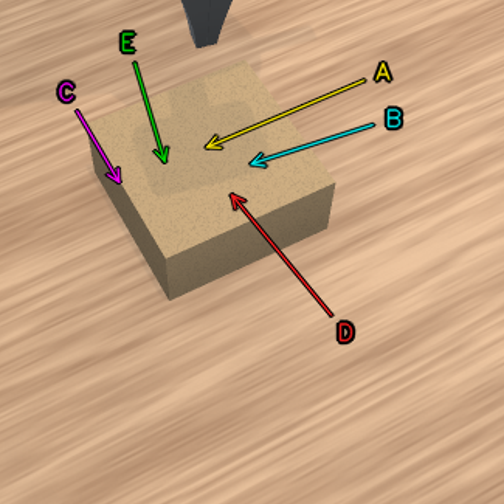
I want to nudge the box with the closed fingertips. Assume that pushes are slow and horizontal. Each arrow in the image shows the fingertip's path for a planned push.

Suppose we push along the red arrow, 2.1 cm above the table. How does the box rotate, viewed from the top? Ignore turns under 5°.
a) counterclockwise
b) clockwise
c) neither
c

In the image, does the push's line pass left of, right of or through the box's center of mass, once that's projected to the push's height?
Through it

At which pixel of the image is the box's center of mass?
[208, 176]

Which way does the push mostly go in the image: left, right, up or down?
up
